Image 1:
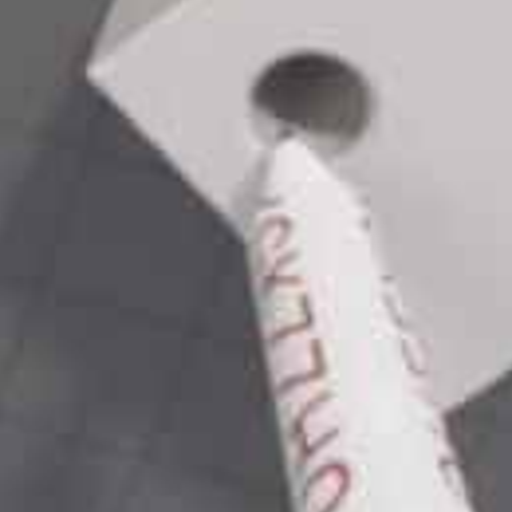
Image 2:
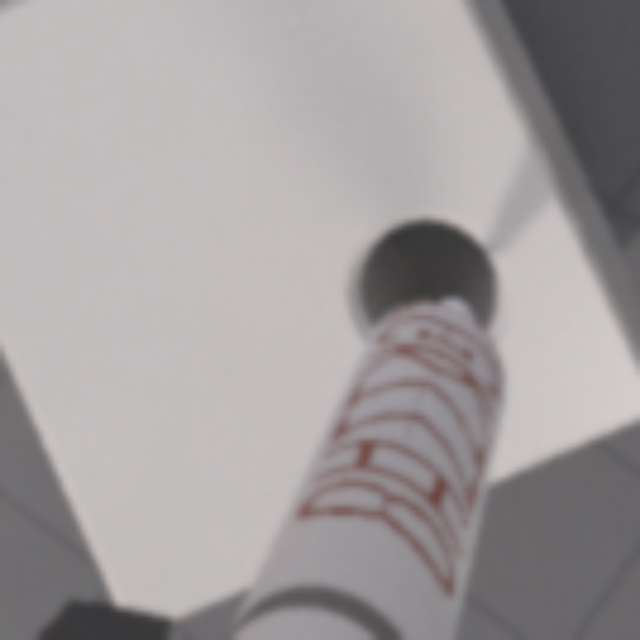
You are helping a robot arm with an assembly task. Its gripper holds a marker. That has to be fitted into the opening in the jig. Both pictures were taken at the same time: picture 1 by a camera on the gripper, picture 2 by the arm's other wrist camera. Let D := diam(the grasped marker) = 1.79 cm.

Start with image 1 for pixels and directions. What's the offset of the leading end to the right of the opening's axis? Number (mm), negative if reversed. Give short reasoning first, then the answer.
Leading end at (284, 132), opening at (309, 114)
Gap along the axis ≈ 3.6 mm
Pushed straight in, it lands at (284, 122)
Its miss has a component of 23.9 px to the left
Scale that way ≈ 6.27 px/mm
Offset = 23.9 / 6.27 = 3.8 mm
Final answer: -3.8

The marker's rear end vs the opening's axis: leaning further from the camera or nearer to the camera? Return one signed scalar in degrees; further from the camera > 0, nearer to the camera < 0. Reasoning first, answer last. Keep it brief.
Leading end at (284, 132)
50 mm back along its center line: (337, 336)
If it were straight, that would be at (273, 317)
The difference has a component of 21.6 px further from the camera
At about 6.84 px/mm, that's 21.6 / 6.84 = 3.2 mm
Its rear end leans asin(3.2 / 50) = 4° that way, so its leading end points nearer to the camera
Final answer: 4

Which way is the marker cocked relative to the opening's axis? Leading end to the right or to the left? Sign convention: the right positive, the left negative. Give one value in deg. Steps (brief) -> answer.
Leading end at (284, 132)
50 mm back along its center line: (337, 336)
If it were straight, that would be at (273, 317)
The difference has a component of 65.0 px to the right
At about 8.06 px/mm, that's 65.0 / 8.06 = 8.1 mm
Its rear end leans asin(8.1 / 50) = 9° that way, so its leading end points to the left
Final answer: -9
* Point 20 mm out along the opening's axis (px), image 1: (307, 174)
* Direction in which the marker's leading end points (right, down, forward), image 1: [-0.23, -0.40, 0.89]
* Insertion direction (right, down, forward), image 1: [-0.07, -0.34, 0.94]
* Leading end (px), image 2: (459, 304)
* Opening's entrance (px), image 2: (429, 294)
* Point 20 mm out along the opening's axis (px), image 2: (430, 364)
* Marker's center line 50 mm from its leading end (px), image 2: (406, 458)
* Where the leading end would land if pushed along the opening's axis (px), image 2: (458, 292)
